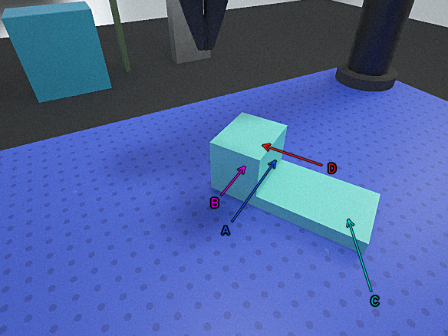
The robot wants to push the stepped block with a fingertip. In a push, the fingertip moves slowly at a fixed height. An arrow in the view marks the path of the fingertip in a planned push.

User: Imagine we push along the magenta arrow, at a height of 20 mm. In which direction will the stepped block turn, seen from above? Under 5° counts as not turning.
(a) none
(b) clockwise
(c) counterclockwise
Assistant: b
